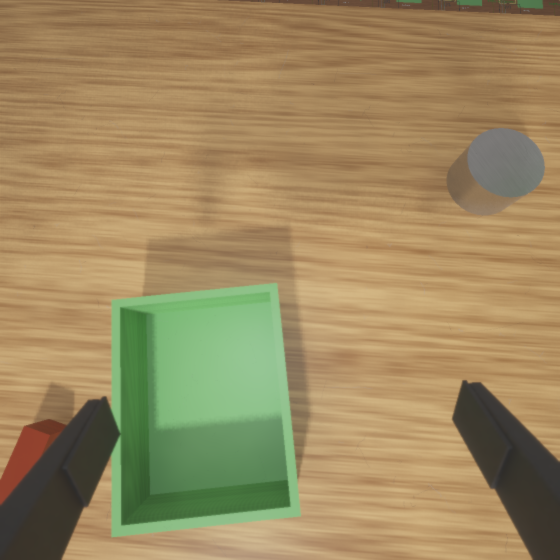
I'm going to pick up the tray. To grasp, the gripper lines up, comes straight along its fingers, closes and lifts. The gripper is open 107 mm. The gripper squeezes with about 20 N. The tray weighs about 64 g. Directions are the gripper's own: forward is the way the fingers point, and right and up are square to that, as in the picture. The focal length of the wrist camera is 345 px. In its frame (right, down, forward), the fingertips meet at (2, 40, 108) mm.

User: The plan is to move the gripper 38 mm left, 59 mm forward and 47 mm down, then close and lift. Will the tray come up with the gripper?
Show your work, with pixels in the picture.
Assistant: Open fingertips: (111, 390) and (314, 381)
Their height above the table: 13 mm
Way in: clear.
The fingers overlap it by 37 mm from their tips.
Width at the pads: 81 mm
Once gripped, the pads press on it head-on.
Weight: about 64 g
Center of mass: (210, 395)
The pads can hold that.
Answer: Yes

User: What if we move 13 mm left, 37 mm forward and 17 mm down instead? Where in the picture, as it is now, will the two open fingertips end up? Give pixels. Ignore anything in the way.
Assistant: (128, 374) and (376, 363)

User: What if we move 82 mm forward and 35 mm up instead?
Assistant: (164, 223) and (389, 213)

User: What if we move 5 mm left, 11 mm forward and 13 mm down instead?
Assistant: (121, 417) and (419, 404)
